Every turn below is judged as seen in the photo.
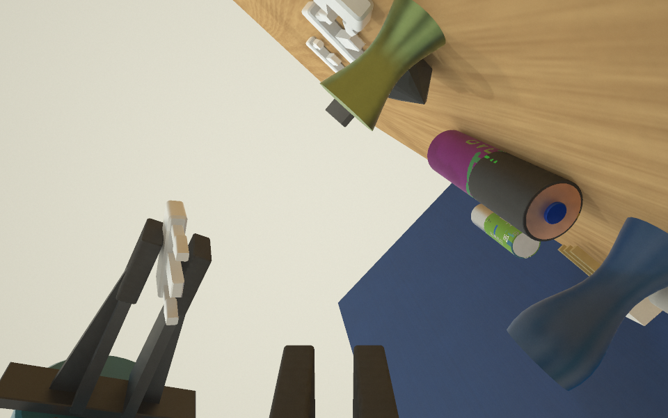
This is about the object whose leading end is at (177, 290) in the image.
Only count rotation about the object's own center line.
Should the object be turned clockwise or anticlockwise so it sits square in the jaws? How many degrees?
14 degrees clockwise
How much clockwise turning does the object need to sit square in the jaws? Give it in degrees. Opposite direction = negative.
14
